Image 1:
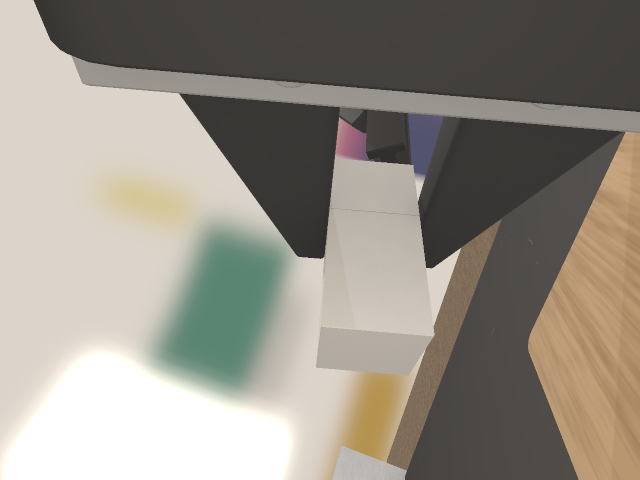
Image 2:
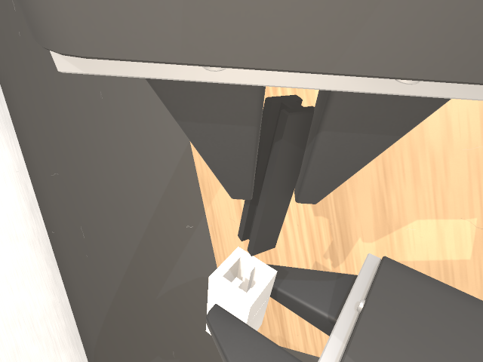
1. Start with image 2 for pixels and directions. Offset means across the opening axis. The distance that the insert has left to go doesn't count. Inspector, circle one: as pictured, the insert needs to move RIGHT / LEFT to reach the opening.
Left

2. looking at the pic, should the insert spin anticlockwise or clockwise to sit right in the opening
anticlockwise

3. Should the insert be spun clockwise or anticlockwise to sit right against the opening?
anticlockwise

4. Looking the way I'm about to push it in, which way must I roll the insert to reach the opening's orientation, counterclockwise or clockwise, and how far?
Counterclockwise, 25°.

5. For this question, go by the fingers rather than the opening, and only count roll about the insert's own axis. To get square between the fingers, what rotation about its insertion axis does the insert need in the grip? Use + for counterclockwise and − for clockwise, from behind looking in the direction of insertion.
-31°

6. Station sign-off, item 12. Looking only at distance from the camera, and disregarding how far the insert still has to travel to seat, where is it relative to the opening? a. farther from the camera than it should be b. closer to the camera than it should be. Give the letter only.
a

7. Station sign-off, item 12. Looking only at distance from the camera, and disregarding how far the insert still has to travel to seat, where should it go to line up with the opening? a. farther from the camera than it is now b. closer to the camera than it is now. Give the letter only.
b

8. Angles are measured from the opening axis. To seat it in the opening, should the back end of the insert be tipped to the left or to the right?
left

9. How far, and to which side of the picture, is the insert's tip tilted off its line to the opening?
2° to the left

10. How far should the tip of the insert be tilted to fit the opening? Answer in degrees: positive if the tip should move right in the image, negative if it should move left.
+2°
